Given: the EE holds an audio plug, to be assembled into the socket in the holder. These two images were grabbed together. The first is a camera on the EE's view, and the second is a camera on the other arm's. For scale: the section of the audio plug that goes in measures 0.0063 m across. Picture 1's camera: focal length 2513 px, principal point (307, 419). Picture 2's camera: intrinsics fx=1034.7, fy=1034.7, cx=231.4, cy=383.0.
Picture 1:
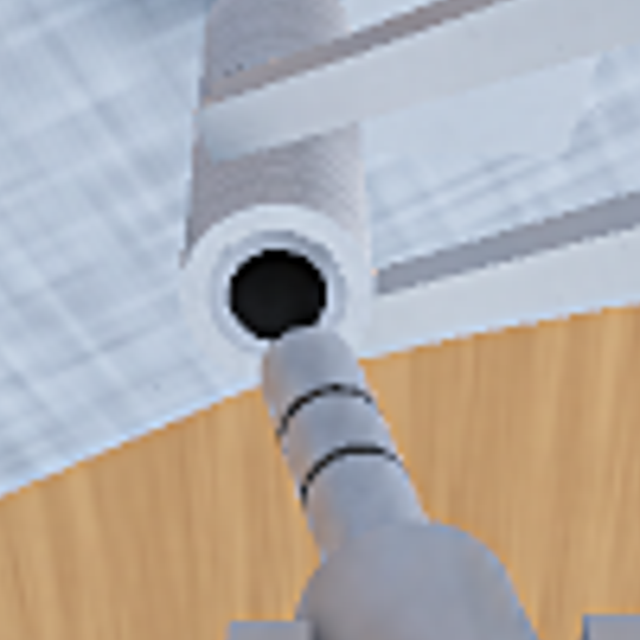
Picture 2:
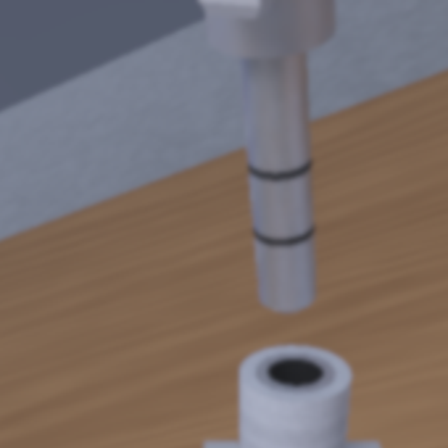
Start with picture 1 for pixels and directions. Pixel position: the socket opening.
(277, 295)

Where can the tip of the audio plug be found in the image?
(305, 366)

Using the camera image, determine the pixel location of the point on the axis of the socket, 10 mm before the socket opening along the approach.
(277, 357)

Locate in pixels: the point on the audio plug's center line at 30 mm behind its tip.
(404, 618)

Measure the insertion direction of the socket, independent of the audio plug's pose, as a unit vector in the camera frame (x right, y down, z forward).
[-0.01, -0.43, 0.90]

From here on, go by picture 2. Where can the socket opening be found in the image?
(295, 372)

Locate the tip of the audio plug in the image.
(288, 301)

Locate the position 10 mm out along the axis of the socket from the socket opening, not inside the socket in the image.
(298, 294)

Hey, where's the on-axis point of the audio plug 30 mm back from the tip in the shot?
(271, 32)

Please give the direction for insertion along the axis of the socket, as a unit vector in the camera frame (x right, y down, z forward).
[0.00, 0.86, 0.51]

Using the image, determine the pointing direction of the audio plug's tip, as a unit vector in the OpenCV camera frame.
[0.09, 0.77, 0.63]

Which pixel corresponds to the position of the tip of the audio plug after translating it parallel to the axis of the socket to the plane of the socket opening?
(285, 378)

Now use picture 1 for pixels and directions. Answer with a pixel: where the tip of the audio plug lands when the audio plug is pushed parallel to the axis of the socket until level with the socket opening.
(304, 304)

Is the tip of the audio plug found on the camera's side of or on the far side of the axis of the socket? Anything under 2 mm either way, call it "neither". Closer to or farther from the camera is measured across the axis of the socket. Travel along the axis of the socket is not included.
neither

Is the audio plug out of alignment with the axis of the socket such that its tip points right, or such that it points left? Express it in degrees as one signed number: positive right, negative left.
-9

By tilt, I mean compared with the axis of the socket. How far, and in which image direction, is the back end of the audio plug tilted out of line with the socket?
9° to the right

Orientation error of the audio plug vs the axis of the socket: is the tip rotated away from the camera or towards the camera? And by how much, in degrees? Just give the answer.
towards, 2°

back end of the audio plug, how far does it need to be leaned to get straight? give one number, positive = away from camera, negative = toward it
-2°

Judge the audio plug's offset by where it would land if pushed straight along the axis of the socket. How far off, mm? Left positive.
-1.8 mm

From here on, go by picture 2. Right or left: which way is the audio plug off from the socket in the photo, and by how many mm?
Left, 1.1 mm

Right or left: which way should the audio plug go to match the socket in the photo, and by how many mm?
Right, 1.1 mm
